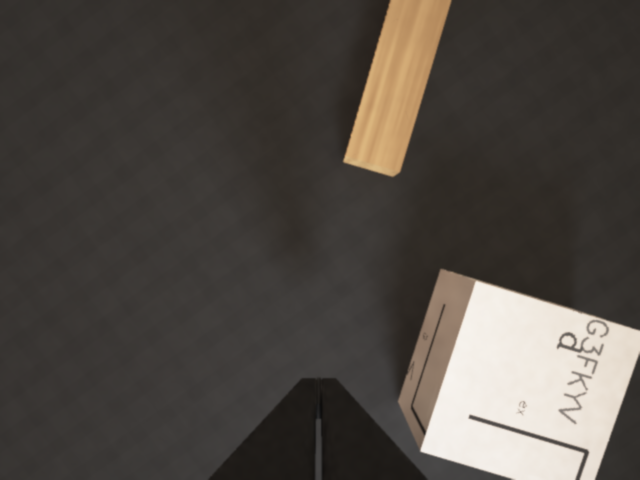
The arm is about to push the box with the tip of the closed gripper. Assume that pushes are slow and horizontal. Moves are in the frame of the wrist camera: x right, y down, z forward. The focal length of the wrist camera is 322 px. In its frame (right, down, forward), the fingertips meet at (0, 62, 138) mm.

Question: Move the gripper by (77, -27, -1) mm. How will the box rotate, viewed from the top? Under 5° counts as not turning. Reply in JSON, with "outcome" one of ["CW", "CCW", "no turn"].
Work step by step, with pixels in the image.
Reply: The push goes from (318, 383) to (499, 321).
In the image, it goes mostly right.
The center of mass is at (505, 371). Projected to the push's height, it's at (517, 380).
The push's line passes above the center of mass.
Pushing right, above the center of mass, turns it clockwise.
Answer: {"outcome": "CW"}
